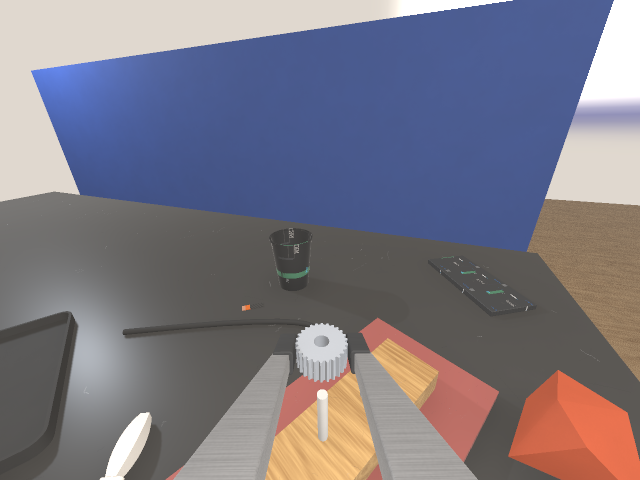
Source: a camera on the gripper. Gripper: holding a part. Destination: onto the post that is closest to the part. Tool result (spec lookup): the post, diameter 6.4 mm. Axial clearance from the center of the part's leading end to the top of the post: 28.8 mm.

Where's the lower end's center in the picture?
[321, 359]
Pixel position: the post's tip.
[322, 394]
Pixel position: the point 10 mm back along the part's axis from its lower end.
[321, 345]
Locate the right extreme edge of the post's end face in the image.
[327, 394]
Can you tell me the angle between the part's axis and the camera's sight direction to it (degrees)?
42°
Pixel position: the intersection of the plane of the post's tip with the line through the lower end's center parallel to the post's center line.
[322, 395]
